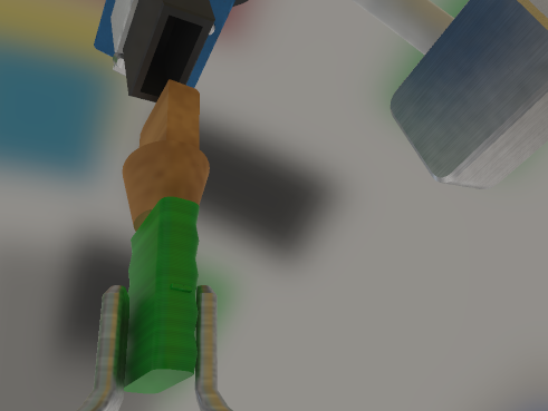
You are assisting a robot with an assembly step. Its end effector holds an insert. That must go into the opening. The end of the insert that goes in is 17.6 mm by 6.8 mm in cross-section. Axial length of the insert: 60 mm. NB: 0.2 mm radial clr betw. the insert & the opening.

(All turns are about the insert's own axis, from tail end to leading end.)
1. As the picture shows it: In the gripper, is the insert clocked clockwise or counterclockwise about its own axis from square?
clockwise
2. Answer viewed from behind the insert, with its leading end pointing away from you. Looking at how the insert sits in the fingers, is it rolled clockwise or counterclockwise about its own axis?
clockwise
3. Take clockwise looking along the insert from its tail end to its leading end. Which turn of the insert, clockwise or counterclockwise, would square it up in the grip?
counterclockwise
